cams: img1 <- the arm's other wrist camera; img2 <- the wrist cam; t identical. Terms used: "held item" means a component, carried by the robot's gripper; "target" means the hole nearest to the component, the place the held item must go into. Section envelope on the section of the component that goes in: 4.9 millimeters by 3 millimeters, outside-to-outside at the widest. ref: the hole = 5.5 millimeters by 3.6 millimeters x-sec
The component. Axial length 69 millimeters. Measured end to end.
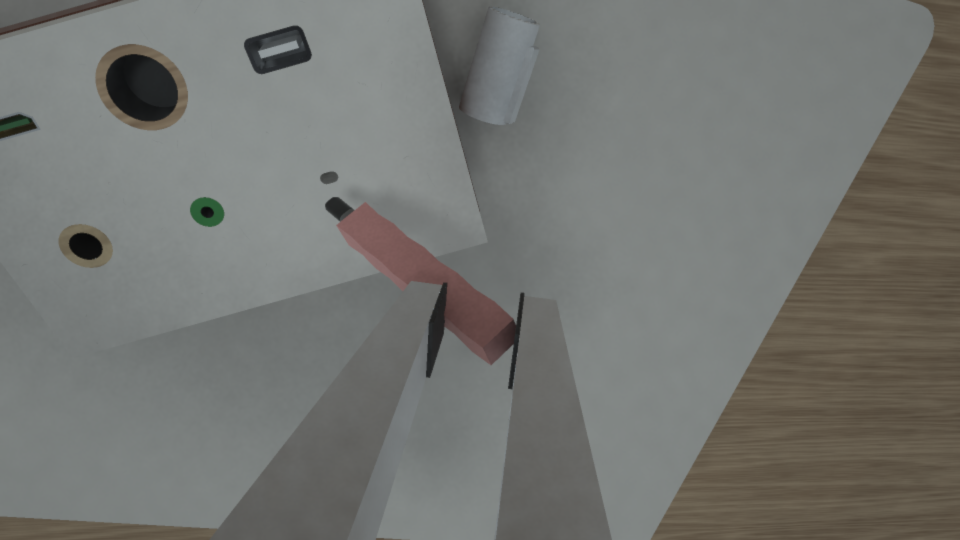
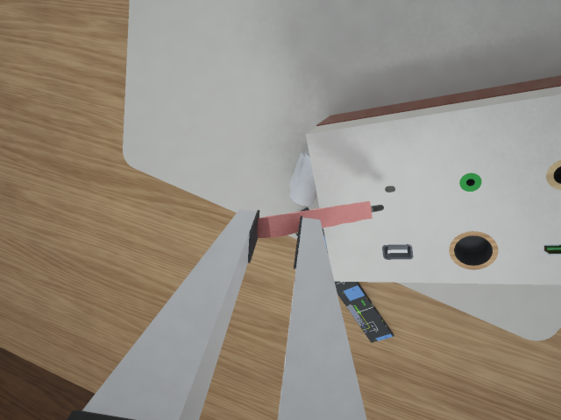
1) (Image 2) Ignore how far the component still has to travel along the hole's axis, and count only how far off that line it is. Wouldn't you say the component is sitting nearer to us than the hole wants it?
No
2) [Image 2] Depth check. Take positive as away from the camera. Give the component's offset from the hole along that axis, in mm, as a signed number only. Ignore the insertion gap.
+2.0
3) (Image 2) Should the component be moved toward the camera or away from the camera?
toward the camera
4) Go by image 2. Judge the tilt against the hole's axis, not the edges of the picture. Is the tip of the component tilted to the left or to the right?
The tip is tilted to the right.
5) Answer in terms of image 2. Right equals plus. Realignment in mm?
2.1 mm
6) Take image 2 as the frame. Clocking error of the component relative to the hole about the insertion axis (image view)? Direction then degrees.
CCW 9 deg
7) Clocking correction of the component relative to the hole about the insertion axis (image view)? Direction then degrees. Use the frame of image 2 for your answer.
CW 9 deg
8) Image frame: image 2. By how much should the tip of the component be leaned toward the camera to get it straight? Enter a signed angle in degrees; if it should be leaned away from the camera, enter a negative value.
5°
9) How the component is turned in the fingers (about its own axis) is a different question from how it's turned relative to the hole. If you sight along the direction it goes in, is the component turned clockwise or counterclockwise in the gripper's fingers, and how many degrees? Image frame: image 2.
Counterclockwise, 24 degrees
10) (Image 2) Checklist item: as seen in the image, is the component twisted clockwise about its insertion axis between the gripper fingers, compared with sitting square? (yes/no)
No
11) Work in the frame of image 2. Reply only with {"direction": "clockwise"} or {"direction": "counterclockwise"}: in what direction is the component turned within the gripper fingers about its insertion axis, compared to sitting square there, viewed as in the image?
{"direction": "counterclockwise"}
